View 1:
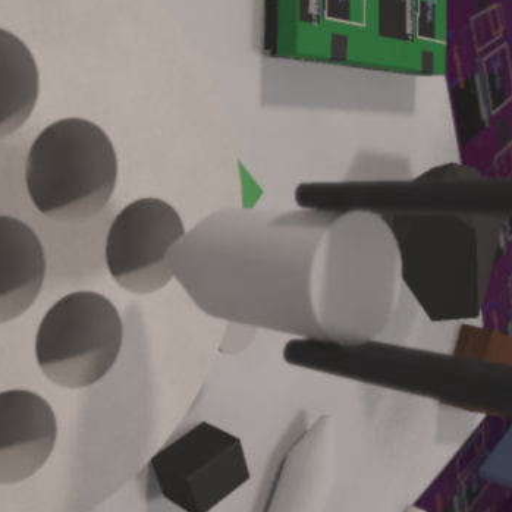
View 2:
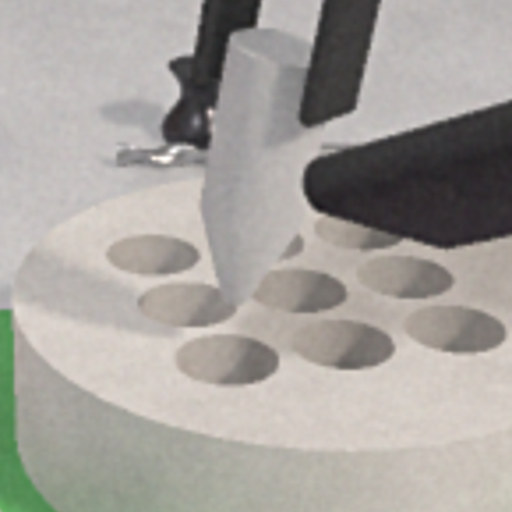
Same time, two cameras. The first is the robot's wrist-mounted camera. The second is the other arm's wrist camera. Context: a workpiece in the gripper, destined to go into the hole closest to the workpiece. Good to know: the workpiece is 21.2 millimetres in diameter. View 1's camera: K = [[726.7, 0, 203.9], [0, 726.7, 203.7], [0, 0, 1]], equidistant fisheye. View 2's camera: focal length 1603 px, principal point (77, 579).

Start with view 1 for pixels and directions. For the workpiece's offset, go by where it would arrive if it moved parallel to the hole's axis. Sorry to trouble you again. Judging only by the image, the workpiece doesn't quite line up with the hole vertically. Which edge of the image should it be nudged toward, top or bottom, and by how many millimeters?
Top, 0.8 mm
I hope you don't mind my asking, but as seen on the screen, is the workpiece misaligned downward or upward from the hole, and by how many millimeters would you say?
Downward, 0.8 mm
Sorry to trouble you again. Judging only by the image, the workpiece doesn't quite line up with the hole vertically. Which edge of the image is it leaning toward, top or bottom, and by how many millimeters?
Bottom, 0.8 mm
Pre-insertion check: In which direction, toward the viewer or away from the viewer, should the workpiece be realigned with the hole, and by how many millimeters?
Away from the viewer, 1.9 mm
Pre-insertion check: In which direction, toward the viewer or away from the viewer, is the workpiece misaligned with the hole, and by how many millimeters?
Toward the viewer, 1.9 mm
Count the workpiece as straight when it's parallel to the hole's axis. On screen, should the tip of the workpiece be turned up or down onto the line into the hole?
up
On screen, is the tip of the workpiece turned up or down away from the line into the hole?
down
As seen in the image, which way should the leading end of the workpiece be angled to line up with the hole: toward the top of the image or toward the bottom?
top
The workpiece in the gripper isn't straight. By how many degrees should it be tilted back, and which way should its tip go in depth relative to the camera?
6°, tip toward the camera
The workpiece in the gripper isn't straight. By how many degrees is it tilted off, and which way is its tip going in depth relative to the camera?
6°, tip away from the camera
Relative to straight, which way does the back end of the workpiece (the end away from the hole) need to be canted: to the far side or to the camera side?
Far side
